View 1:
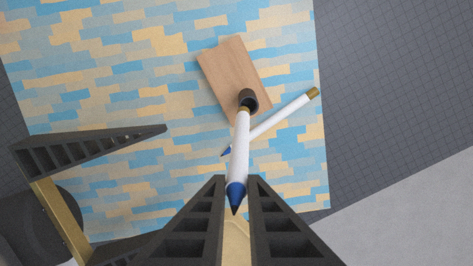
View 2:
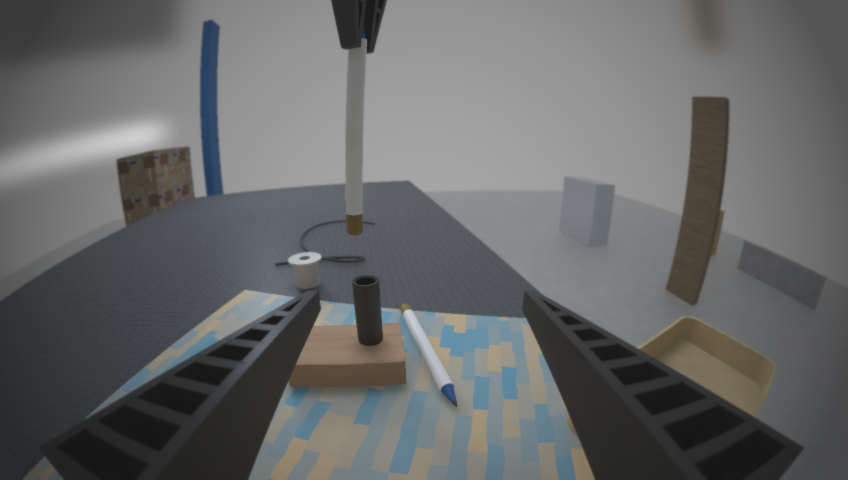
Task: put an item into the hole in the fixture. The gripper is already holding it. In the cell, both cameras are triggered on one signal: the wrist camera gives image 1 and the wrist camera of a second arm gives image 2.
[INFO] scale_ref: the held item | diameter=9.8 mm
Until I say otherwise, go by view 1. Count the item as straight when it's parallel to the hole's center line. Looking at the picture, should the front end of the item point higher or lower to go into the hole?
lower
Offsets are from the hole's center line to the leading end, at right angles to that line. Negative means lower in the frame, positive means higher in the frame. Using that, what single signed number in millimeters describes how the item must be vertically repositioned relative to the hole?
-2.1 mm
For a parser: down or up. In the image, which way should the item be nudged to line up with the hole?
down
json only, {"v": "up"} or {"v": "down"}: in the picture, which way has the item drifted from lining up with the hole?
{"v": "up"}
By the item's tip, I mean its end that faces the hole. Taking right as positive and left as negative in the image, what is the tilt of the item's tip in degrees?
3°
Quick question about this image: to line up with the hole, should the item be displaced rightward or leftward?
It should be displaced rightward.
